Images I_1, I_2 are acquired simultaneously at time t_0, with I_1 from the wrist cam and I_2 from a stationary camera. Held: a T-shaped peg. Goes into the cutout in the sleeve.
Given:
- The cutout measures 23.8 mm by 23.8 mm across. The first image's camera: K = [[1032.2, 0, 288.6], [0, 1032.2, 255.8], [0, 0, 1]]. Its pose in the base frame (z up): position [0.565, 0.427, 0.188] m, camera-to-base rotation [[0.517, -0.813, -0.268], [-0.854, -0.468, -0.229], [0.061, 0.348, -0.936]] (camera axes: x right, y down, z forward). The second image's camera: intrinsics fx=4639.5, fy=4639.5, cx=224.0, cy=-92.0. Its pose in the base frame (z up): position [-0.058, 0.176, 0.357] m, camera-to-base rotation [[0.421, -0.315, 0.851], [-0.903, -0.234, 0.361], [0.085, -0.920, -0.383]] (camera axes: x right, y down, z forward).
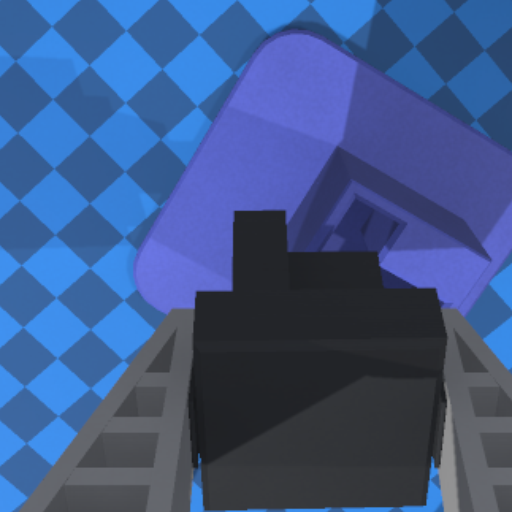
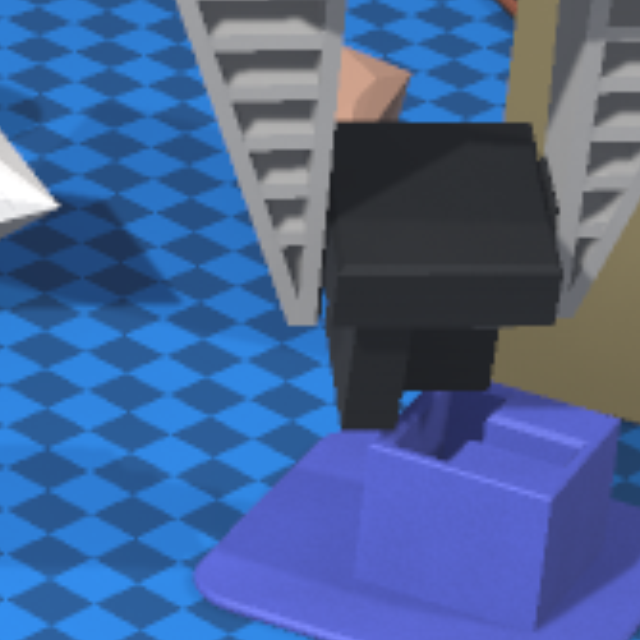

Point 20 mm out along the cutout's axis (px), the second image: (510, 311)
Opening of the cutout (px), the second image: (496, 430)
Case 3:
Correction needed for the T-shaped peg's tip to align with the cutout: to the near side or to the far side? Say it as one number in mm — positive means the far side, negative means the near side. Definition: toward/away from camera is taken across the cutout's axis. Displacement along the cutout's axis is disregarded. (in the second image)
-4.0
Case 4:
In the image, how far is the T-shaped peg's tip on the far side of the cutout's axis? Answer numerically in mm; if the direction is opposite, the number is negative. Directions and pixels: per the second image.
+4.0
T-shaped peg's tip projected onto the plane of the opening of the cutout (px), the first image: (303, 254)
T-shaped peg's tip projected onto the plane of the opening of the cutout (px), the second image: (405, 406)
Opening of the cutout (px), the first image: (377, 290)
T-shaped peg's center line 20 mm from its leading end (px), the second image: (423, 284)
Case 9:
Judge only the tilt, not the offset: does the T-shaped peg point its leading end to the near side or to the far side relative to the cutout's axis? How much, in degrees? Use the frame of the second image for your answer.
Far side, 16.2°
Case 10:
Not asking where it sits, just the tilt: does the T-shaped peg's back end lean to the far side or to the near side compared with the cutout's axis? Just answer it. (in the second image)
Near side
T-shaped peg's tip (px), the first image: (305, 263)
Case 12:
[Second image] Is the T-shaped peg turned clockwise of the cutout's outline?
No.
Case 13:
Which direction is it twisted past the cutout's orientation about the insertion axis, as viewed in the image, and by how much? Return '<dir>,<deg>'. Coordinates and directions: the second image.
counterclockwise,31.6
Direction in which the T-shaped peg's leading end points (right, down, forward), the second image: [-0.08, 0.77, 0.63]
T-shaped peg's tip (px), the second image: (408, 381)
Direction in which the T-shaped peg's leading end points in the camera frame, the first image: [-0.03, -0.60, 0.80]
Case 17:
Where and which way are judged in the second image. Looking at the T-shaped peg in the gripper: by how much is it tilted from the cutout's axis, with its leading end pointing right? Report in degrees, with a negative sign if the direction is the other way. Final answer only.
-1.8
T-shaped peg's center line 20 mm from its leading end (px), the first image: (311, 344)
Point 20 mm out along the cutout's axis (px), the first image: (395, 339)
